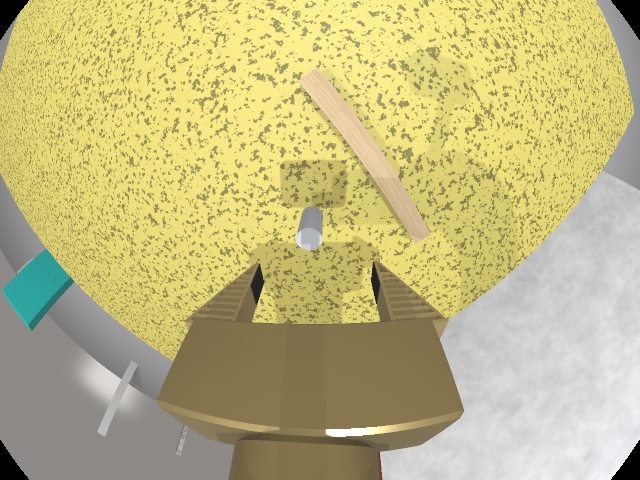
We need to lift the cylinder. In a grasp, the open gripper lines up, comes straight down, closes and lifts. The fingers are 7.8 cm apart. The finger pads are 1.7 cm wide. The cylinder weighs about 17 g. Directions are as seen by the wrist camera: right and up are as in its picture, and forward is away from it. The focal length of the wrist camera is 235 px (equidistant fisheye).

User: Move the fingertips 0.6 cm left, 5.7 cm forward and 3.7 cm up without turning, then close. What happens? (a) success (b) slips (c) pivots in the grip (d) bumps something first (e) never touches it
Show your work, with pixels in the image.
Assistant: Open fingertips: [270, 226] and [352, 224]
Their height above the table: 2.5 cm
Way in: clear.
The fingers overlap it by 2.4 cm from their tips.
Width at the pads: 2.1 cm
Once gripped, the pads press on it head-on.
Weight: about 17 g
Center of mass: [310, 226], 0.3 cm horizontally from the middle of where it's gripped
The pads can hold that.
Answer: a

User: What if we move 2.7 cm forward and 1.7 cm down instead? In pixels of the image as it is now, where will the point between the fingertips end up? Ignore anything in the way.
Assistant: [316, 288]

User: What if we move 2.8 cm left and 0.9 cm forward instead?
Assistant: [278, 270]

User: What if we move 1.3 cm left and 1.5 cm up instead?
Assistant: [297, 250]

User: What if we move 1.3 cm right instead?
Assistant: [334, 272]

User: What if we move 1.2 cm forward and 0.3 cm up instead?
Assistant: [316, 266]

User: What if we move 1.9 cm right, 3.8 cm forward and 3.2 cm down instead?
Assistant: [338, 302]

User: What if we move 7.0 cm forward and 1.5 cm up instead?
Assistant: [317, 248]

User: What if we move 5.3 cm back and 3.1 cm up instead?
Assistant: [313, 223]
